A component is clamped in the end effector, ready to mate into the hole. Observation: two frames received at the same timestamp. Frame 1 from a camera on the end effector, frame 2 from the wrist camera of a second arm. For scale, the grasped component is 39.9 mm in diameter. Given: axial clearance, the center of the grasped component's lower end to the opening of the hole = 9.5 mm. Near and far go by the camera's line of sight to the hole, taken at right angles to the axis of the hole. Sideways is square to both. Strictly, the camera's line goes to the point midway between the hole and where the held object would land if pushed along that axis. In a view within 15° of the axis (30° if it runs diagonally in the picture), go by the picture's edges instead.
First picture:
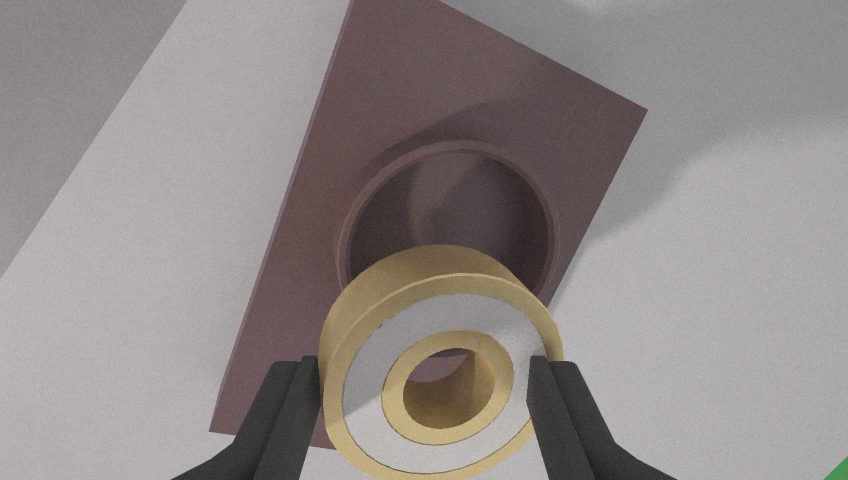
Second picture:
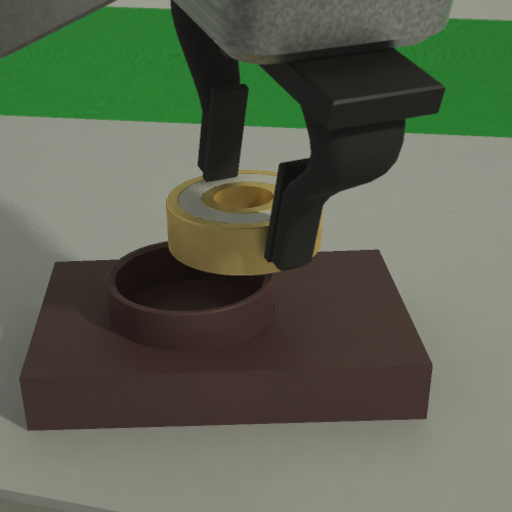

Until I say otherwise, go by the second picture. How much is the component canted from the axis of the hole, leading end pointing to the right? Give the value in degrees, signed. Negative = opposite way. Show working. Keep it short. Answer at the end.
Leading end at [244, 241]
10 mm back along its center line: [243, 205]
If it were straight, that would be at [243, 205]
The difference has a component of 0.1 px to the left
At about 3.91 px/mm, that's 0.1 / 3.91 = 0.0 mm
Its rear end leans asin(0.0 / 10) = 0° that way
So: 0
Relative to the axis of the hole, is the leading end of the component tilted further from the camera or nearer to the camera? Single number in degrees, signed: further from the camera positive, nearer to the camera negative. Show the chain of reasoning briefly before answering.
Leading end at [244, 241]
10 mm back along its center line: [243, 205]
If it were straight, that would be at [243, 205]
The difference has a component of 0.1 px nearer to the camera
At about 1.48 px/mm, that's 0.1 / 1.48 = 0.1 mm
Its rear end leans asin(0.1 / 10) = 1° that way, so its leading end points further from the camera
So: 1
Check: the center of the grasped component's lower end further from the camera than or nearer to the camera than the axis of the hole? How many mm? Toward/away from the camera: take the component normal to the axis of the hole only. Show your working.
The second picture: leading end at [244, 241], hole at [189, 272]
The first picture: leading end at [430, 347], hole at [455, 258]
Let g be the gap along the axis, d the offset away from the second picture's camera, and s the offset to the right in the second picture
s ≈ 14.8 mm
In the second picture it looks 7.7 mm out along the axis: 0.9 g + 0.45 d - 0.02 s = 7.7
In the first picture it looks 9.9 mm out along the axis: 0.48 g + 0.76 d + 0.43 s = 9.9
Solving: g = 9.6 mm, d = -1.4 mm
So: Nearer, 1.4 mm
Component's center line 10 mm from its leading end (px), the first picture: [445, 380]
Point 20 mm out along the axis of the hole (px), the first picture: [493, 306]
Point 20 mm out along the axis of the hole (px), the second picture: [186, 203]
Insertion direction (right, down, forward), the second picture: [0.05, 0.88, 0.48]
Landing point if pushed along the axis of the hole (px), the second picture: [244, 273]
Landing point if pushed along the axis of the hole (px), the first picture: [418, 321]
